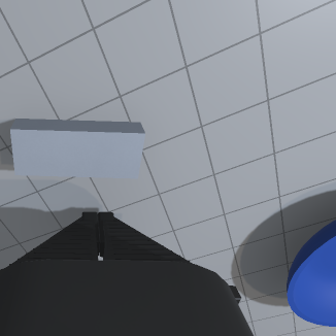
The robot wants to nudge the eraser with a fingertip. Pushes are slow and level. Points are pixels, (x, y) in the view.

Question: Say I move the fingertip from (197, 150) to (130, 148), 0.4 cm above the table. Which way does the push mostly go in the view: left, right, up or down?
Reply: left

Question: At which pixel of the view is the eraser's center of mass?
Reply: (77, 148)

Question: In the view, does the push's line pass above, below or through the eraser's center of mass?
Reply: Through it

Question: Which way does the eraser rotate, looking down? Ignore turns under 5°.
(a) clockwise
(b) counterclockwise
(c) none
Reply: c
